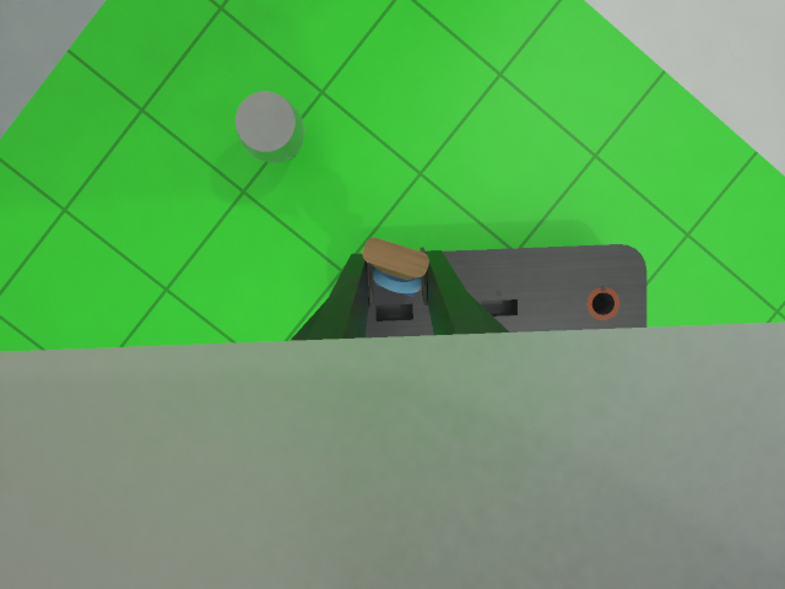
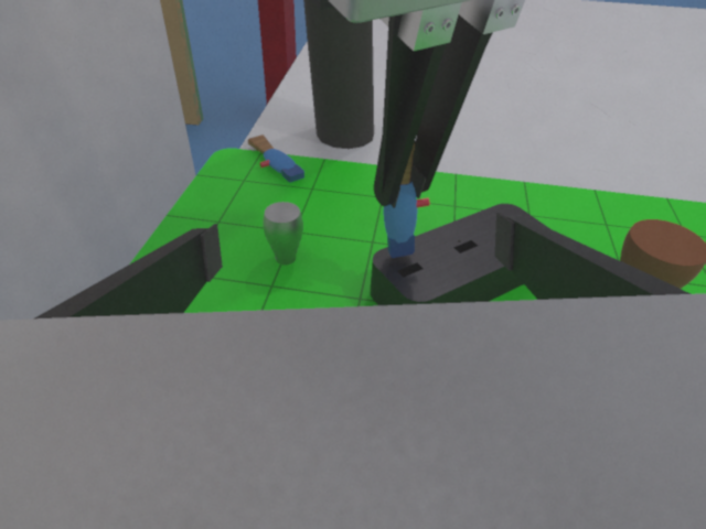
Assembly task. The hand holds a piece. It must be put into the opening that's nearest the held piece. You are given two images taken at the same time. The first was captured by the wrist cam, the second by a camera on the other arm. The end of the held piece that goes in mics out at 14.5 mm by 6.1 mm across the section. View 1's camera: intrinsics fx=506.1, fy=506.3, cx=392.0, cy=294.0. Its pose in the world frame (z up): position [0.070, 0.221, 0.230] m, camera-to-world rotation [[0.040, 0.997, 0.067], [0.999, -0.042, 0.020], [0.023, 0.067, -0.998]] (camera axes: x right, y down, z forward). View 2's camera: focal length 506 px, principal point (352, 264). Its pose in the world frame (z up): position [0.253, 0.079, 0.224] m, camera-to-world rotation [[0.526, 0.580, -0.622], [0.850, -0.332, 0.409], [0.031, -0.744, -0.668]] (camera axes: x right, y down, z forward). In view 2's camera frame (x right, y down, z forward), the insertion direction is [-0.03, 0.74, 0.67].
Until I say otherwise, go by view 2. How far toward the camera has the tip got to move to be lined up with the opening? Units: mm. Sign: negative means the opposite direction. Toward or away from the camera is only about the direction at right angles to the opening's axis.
9.6
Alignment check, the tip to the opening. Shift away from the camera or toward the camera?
toward
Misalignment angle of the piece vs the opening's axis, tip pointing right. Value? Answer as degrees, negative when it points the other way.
7
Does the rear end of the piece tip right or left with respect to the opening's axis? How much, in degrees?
left, 7 degrees
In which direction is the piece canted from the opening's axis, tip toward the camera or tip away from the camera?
toward
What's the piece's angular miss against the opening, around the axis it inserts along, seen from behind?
20 degrees clockwise
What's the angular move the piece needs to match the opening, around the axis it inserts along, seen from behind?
20 degrees counterclockwise
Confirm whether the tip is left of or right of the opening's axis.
left
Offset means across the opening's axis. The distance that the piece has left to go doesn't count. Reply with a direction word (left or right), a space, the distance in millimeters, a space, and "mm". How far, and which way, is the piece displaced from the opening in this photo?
left 6.6 mm
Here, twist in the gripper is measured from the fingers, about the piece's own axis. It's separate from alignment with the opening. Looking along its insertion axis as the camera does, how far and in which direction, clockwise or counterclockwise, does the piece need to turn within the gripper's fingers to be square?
It needs to turn 20° counterclockwise in the fingers.
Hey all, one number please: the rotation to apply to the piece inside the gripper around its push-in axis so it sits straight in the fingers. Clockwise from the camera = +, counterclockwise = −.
-20°
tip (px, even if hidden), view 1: (397, 284)
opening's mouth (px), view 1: (394, 312)
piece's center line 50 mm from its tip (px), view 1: (396, 268)
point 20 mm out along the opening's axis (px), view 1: (395, 318)
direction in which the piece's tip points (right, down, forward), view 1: [0.01, 0.07, 1.00]
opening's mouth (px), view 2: (410, 269)
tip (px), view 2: (401, 253)
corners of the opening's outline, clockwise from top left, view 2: (396, 270), (417, 262), (423, 268), (403, 277)
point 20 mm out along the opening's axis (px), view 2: (414, 243)
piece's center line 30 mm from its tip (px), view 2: (400, 209)
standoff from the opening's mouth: 3.0 mm
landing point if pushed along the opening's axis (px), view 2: (400, 257)
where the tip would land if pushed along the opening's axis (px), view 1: (396, 283)
